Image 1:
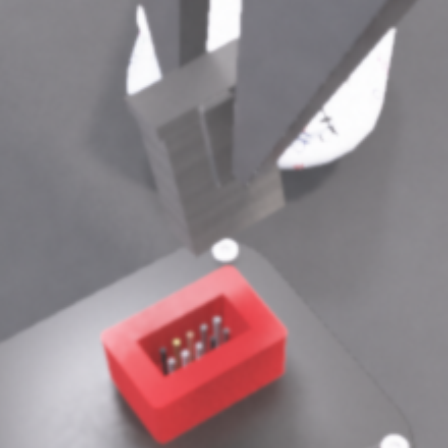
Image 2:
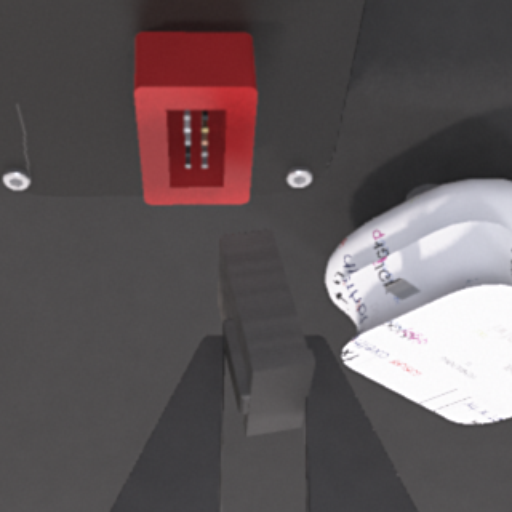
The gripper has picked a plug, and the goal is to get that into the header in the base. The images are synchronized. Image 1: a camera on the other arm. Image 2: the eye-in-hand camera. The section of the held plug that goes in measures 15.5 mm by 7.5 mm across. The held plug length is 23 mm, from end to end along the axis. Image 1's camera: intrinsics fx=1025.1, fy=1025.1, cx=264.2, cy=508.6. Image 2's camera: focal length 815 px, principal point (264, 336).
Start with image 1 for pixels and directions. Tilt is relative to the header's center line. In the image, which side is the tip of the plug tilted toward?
Right
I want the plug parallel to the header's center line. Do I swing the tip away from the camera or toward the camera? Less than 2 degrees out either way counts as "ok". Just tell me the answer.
Away
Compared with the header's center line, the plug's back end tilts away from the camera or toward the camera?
Away
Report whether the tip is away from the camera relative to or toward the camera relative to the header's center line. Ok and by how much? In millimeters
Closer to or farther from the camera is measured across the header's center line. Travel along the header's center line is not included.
11.1 mm away
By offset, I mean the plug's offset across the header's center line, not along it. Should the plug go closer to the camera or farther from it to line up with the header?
Closer
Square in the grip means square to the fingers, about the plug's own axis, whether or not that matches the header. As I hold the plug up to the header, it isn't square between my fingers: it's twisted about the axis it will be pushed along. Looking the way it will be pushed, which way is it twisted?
Clockwise
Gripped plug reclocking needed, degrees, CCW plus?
+4°
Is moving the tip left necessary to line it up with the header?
Yes
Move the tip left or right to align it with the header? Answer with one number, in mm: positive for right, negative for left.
-5.7
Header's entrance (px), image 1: (194, 334)
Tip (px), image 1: (227, 218)
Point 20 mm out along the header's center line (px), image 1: (187, 247)
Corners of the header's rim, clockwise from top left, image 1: (134, 340), (223, 292), (253, 328), (163, 378)
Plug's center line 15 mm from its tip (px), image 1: (208, 135)
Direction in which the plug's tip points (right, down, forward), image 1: [0.13, 0.50, 0.86]
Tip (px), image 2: (242, 266)
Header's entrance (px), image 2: (196, 150)
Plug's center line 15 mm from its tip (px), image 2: (264, 349)
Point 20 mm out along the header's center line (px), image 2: (200, 265)
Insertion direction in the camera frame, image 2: [-0.07, -0.87, 0.49]
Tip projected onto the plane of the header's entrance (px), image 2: (238, 197)
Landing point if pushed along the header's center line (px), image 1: (228, 275)
